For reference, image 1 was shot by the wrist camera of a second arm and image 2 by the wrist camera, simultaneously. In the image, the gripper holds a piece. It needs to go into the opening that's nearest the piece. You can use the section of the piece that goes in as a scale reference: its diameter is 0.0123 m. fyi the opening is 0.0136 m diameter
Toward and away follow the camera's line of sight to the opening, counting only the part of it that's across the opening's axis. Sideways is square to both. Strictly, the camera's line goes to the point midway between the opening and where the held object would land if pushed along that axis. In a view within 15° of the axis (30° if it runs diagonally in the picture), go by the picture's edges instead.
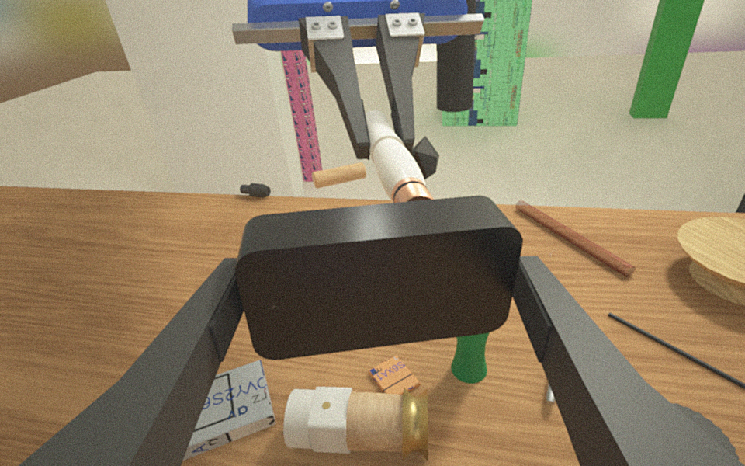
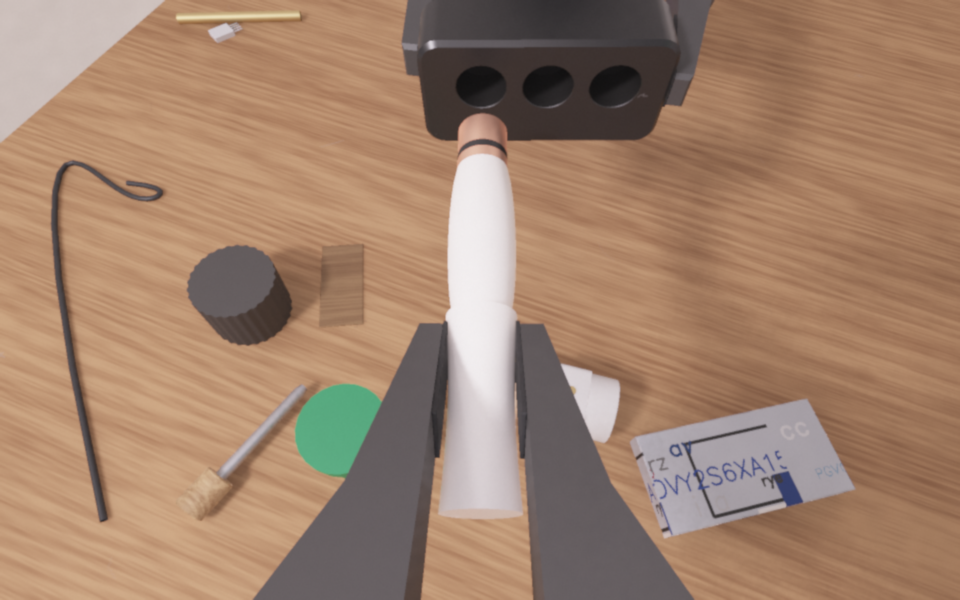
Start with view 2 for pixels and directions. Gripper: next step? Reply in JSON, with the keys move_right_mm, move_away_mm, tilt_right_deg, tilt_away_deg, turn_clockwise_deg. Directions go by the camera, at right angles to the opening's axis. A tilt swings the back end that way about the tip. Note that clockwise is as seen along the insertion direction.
{"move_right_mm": -0.5, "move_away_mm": 0.1, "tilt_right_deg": 0, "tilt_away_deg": 0, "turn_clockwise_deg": 0}
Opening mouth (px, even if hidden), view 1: [434, 239]
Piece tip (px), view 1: [418, 212]
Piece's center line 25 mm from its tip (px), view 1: [401, 179]
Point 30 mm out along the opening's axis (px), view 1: [410, 193]
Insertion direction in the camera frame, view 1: [0.15, 0.52, -0.84]
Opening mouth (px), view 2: [481, 87]
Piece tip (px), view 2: [482, 131]
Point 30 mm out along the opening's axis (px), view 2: [479, 174]
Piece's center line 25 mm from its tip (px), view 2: [482, 210]
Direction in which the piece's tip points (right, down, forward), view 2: [0.01, -0.88, 0.47]
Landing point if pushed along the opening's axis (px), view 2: [483, 87]
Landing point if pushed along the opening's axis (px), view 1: [432, 239]

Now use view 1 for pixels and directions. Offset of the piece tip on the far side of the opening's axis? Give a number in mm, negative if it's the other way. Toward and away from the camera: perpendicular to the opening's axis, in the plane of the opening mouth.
-0.3
